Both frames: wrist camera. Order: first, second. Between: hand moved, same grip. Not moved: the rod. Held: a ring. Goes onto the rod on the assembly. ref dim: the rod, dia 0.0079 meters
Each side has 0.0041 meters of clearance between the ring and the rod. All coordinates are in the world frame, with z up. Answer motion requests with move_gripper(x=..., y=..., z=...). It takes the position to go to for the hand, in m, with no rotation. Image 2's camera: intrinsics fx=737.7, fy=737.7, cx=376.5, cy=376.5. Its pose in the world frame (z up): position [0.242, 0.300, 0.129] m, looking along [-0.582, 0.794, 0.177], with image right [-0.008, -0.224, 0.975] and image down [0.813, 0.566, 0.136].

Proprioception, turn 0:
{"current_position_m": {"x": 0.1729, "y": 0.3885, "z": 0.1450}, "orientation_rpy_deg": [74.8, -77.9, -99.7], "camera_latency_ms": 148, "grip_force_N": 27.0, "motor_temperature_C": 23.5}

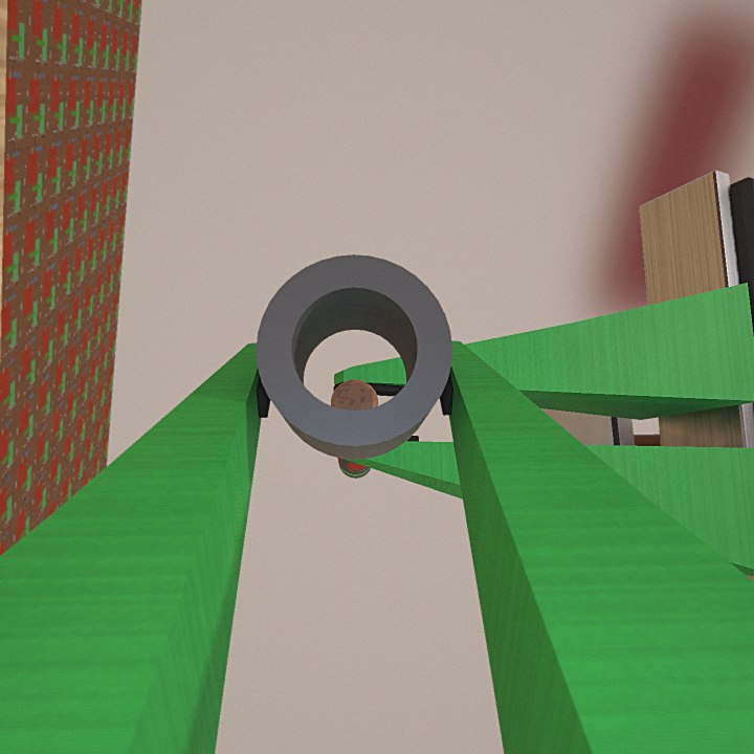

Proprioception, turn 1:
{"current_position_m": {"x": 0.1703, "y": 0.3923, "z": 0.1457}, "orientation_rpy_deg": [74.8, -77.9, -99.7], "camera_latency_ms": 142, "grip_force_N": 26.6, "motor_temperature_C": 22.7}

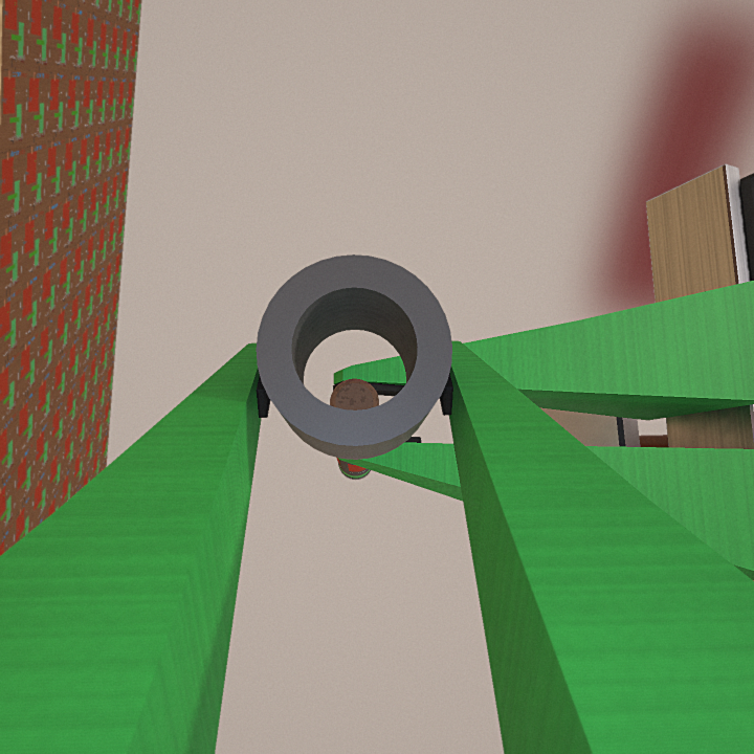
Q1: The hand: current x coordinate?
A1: 0.1703
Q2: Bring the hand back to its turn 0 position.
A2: move_gripper(x=0.1729, y=0.3885, z=0.1450)
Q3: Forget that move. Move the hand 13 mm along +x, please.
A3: move_gripper(x=0.1833, y=0.3923, z=0.1457)
